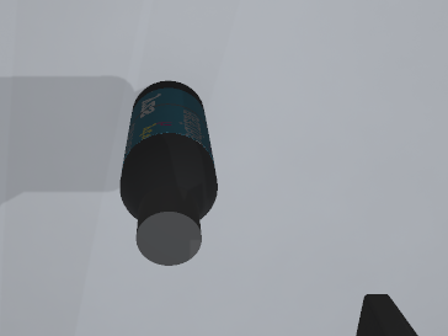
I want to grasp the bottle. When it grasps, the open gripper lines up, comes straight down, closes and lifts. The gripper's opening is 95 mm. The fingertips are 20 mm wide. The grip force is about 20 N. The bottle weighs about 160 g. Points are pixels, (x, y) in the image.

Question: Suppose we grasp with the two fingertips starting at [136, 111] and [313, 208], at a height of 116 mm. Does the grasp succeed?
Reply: No.
